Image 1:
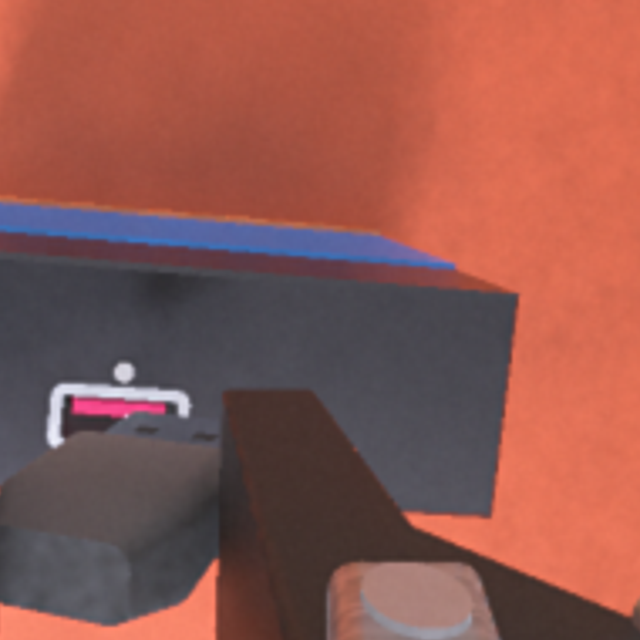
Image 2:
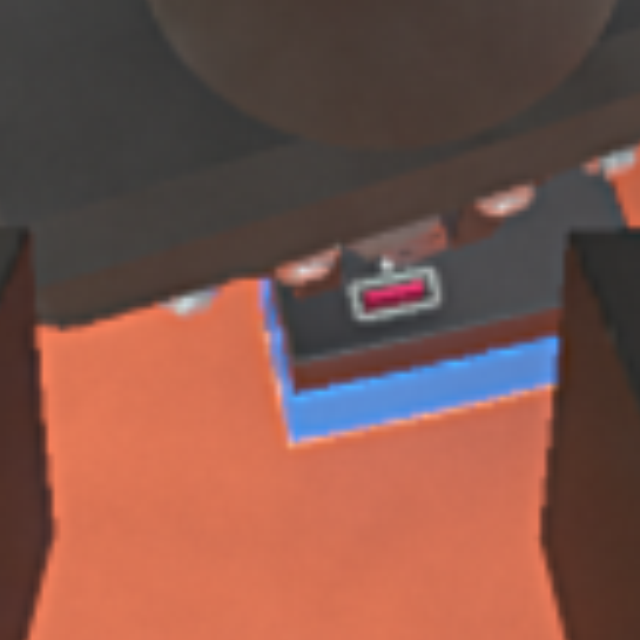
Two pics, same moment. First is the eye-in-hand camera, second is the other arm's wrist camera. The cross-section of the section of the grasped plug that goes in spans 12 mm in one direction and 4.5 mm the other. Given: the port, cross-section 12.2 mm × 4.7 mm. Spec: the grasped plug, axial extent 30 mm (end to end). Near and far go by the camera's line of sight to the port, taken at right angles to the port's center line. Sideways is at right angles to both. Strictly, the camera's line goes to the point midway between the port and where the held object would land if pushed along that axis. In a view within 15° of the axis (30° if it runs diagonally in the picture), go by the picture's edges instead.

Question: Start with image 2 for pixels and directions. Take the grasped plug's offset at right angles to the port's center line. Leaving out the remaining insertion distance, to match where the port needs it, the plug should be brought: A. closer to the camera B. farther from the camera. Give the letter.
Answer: A

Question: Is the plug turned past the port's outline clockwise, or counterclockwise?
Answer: counterclockwise

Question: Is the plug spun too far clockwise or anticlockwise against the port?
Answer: anticlockwise

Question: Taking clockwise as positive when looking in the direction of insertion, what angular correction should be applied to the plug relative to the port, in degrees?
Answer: 6°

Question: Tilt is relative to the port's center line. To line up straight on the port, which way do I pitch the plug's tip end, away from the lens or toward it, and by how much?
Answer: Toward the lens, 12°

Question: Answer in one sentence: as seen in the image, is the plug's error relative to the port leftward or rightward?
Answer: Its error is rightward.

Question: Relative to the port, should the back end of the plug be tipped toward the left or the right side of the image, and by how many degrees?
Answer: Toward the right side, 25 degrees

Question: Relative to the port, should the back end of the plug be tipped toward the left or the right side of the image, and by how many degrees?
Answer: Toward the right side, 25 degrees

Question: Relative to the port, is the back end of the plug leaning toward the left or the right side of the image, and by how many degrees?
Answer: Toward the left side, 25 degrees
